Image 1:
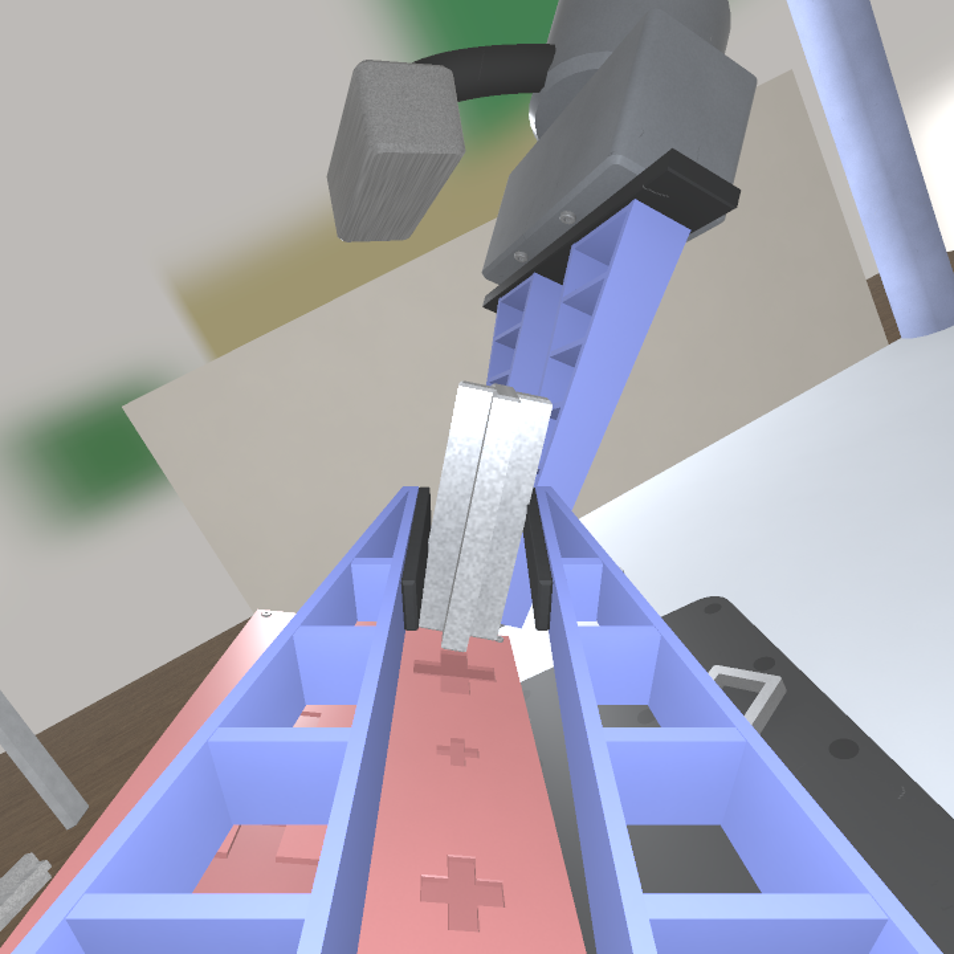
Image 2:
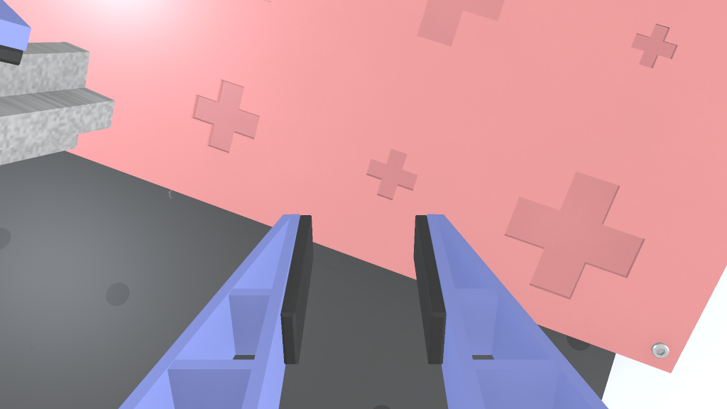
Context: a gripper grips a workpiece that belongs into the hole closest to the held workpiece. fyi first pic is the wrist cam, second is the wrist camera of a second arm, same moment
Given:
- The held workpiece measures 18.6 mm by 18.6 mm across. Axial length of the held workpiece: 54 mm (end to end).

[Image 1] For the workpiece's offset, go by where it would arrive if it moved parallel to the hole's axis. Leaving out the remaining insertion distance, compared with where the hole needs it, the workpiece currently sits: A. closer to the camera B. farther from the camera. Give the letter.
A

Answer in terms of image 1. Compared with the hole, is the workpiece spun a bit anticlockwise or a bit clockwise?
clockwise
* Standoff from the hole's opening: 67.9 mm
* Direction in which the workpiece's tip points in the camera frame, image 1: [-0.20, 0.94, 0.26]

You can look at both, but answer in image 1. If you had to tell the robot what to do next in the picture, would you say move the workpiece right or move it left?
I'd say move it right.

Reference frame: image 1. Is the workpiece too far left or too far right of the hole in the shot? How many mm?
Left, 11.2 mm
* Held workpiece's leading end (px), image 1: (454, 628)

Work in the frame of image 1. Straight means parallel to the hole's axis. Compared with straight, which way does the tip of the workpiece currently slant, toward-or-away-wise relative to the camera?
Away from the camera

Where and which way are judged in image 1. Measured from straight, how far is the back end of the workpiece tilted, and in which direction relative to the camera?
5°, toward the camera
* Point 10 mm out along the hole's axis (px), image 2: (209, 121)
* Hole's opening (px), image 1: (463, 890)

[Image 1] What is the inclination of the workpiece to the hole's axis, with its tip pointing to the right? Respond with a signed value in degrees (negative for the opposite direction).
-4

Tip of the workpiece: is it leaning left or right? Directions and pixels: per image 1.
Left.
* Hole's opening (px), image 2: (224, 117)
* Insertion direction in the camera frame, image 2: [0.22, -0.24, 0.94]
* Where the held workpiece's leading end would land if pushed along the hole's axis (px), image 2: (231, 79)
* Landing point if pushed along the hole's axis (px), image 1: (416, 889)
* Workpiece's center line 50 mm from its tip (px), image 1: (502, 408)
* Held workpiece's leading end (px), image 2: (74, 95)
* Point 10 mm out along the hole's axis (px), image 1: (468, 855)
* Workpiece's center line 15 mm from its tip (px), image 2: (4, 104)

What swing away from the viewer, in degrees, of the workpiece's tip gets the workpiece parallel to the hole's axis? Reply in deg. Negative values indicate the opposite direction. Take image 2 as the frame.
6

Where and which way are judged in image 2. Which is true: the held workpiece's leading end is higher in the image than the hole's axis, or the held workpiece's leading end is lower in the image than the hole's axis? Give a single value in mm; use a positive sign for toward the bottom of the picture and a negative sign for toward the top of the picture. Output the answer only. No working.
-10.4

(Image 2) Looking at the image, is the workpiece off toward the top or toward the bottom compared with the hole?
It's off toward the top of the image.
